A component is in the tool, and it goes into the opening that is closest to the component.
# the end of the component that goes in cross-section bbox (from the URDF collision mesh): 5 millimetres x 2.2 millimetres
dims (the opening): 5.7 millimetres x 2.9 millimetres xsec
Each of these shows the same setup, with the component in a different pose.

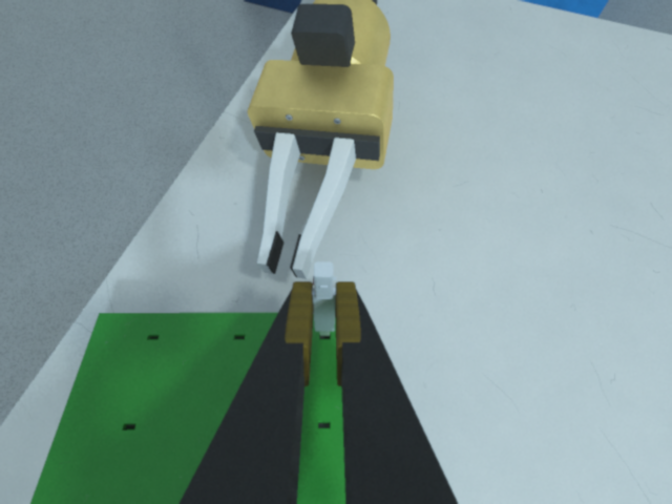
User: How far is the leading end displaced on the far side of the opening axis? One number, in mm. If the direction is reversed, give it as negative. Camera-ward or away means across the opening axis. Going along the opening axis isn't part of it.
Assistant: 0.0
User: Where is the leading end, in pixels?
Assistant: x=324, y=333

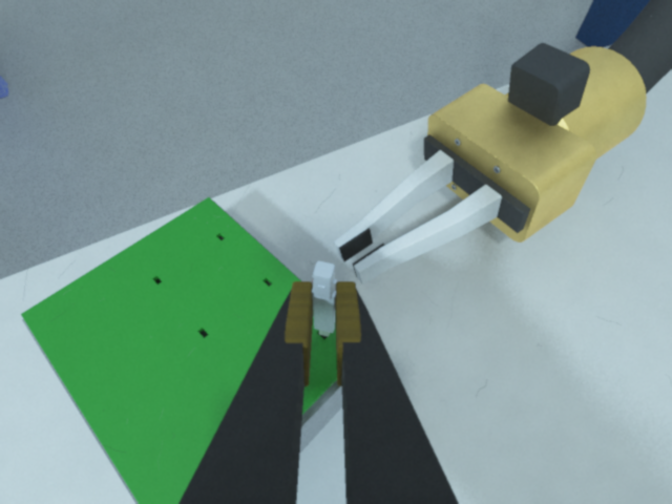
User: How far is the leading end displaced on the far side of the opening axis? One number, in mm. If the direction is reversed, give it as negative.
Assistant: -0.6
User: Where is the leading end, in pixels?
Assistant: x=324, y=333

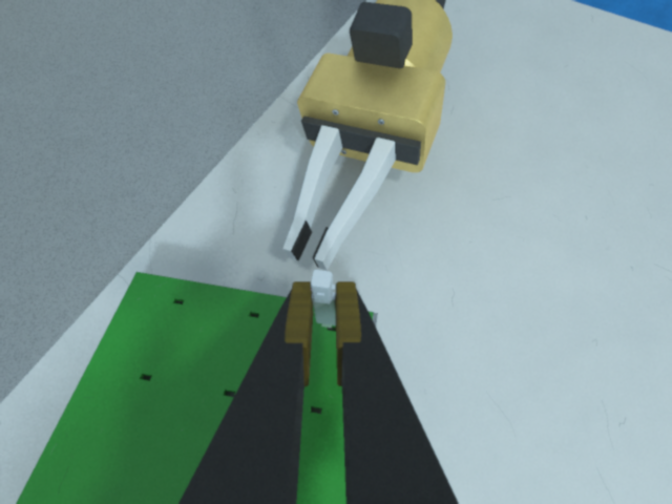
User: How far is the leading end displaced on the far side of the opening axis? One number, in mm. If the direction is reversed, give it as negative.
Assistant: -2.5
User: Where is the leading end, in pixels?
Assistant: x=326, y=325

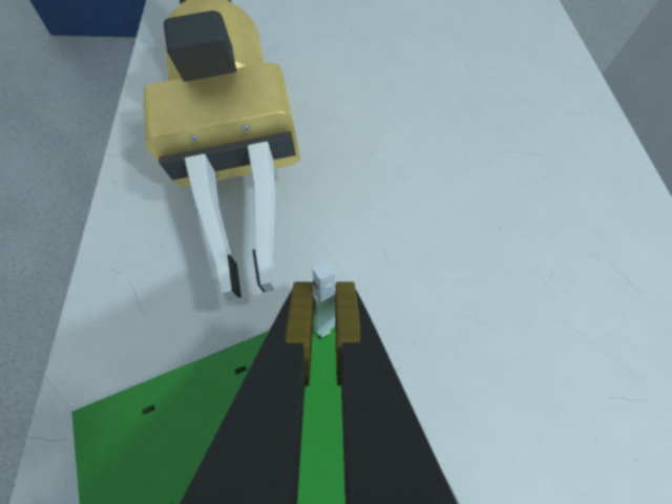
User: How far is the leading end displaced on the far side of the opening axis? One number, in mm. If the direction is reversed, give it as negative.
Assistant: -1.0
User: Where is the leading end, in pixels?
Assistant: x=324, y=333

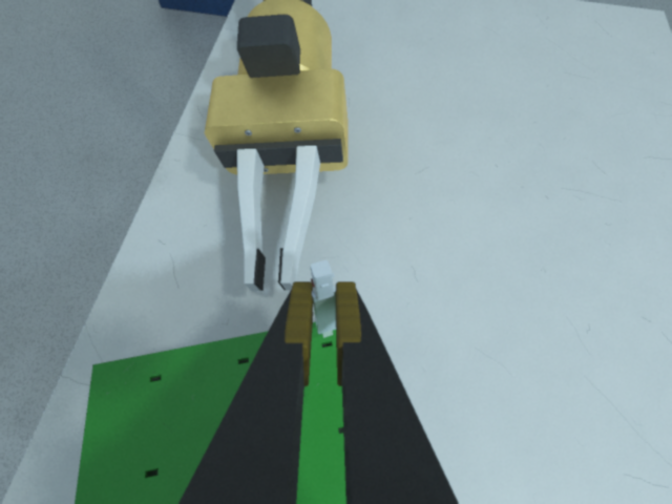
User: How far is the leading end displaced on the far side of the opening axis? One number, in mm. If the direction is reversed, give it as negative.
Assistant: 1.3
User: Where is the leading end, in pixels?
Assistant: x=327, y=334

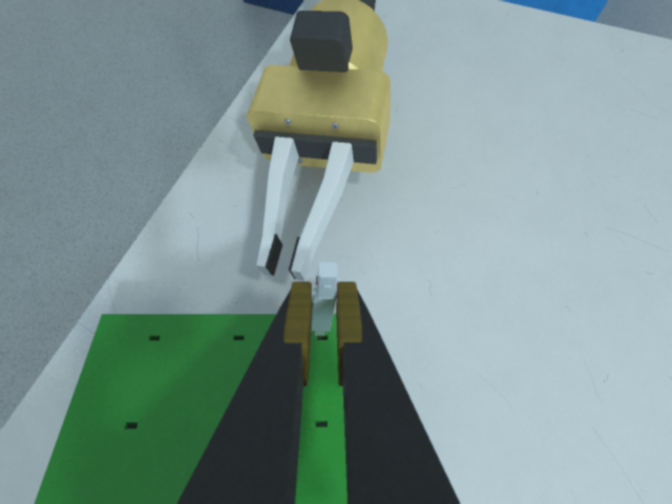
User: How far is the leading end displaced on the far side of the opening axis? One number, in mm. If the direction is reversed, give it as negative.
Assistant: -1.3
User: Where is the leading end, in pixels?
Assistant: x=319, y=333

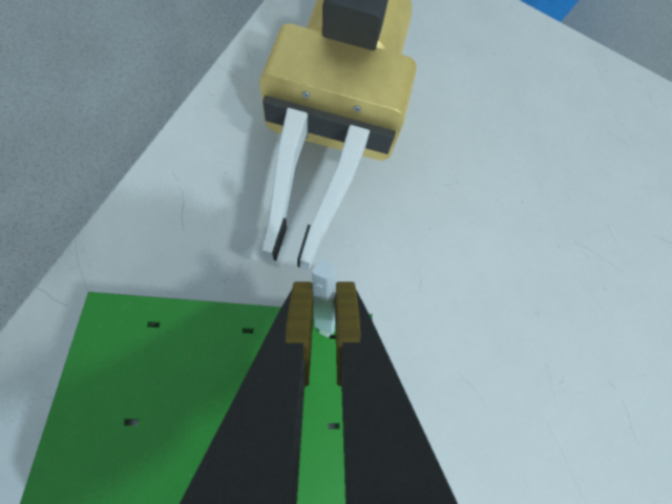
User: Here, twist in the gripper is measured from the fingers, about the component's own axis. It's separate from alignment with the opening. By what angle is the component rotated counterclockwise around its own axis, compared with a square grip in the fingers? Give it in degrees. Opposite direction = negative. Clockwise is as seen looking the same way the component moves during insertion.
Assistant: -26.6
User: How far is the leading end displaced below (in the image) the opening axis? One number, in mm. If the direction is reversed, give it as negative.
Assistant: -0.1
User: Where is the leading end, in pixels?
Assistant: x=324, y=333
